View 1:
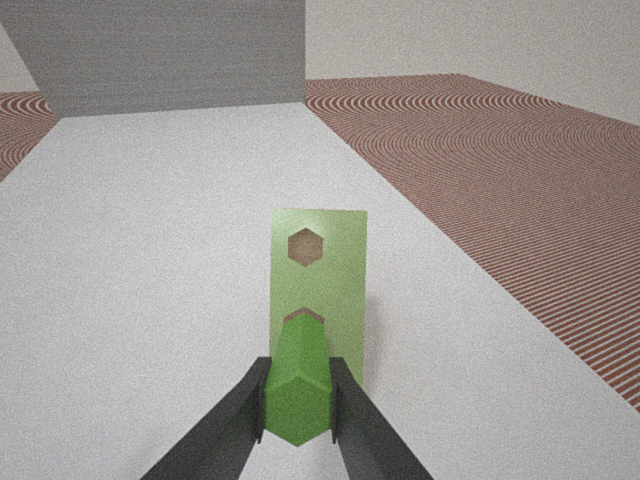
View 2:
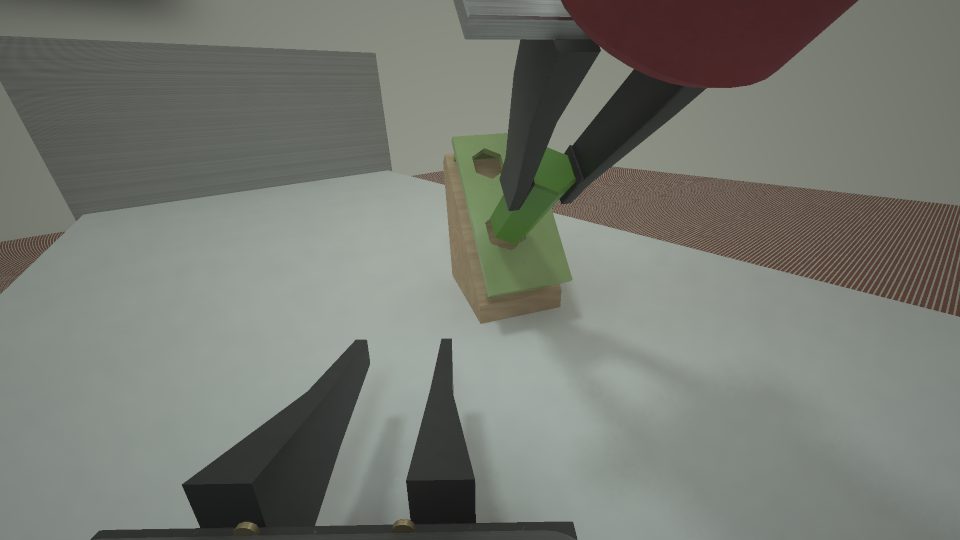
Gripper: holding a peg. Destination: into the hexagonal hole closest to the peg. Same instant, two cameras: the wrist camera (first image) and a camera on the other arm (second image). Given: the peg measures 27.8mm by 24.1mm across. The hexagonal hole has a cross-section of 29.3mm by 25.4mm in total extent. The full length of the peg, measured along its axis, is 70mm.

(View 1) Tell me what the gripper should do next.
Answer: It's lined up and straight, so slide it straight in.
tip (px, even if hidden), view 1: [303, 335]
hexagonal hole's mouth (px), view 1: [303, 330]
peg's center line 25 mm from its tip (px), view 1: [302, 353]
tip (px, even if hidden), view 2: [509, 225]
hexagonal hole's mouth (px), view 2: [505, 230]
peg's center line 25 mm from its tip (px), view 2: [521, 209]
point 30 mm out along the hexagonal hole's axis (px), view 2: [519, 211]
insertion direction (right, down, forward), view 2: [-0.21, 0.27, 0.94]
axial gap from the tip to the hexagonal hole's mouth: 8.1 mm
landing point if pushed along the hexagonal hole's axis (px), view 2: [505, 230]
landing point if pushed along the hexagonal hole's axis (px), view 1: [303, 330]
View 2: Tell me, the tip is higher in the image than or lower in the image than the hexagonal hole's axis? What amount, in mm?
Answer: 0.0 mm
